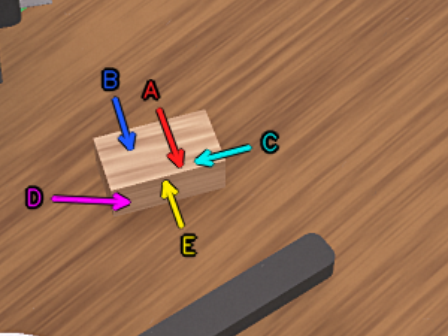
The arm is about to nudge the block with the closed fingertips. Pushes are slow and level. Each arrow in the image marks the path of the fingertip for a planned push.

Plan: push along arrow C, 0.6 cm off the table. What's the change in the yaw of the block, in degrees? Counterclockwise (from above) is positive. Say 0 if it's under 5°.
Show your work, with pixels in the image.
The push goes from (248, 147) to (198, 161).
In the image, it goes mostly left.
The center of mass is at (159, 162). Projected to the push's height, it's at (160, 170).
The push's line passes through the center of mass.
Pushing left, through the center of mass, slides it with almost no turn.
Answer: 0
